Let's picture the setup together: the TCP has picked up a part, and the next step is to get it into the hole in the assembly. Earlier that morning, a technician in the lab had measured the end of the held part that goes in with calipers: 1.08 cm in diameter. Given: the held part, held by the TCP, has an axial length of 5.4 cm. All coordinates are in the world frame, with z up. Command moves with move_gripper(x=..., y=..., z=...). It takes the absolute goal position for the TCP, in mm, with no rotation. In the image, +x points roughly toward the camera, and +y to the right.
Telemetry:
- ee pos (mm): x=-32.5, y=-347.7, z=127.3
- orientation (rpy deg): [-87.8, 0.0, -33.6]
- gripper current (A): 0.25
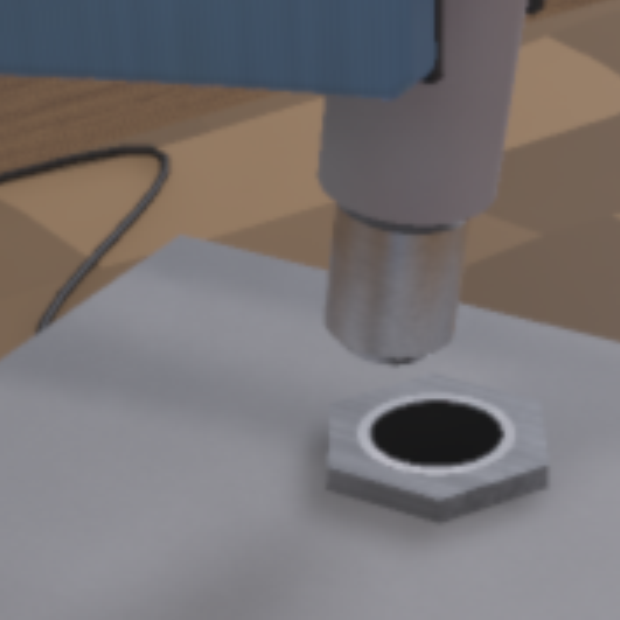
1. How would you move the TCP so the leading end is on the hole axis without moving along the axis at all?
move_gripper(x=-32.8, y=-343.4, z=127.3)
